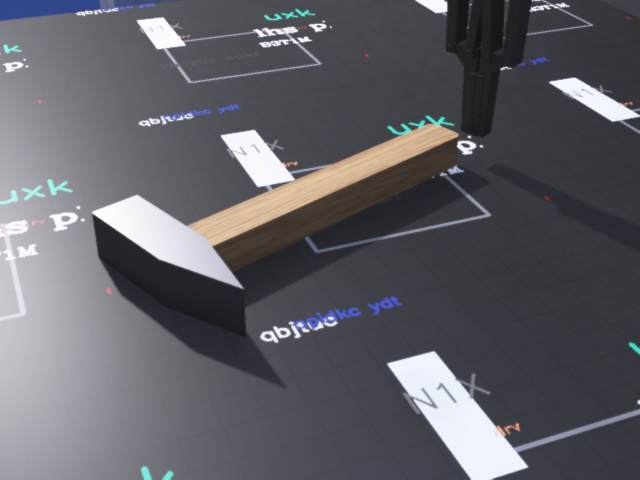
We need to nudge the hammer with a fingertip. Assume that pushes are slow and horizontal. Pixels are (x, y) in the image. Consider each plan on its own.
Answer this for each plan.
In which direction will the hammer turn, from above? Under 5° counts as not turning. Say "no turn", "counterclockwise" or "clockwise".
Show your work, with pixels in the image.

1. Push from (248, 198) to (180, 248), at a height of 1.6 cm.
Center of mass: (185, 250)
Looking along the push, its line passes 0.1 cm right of the center of mass.
The fingertip meets that side 73° from head-on, so it slides along it, and the force ends up left of the center of mass.
That turns it clockwise.
Answer: clockwise

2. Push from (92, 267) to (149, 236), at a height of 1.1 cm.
Center of mass: (185, 250)
Looking along the push, its line passes 3.0 cm left of the center of mass.
Pushing on the left turns it clockwise.
Answer: clockwise
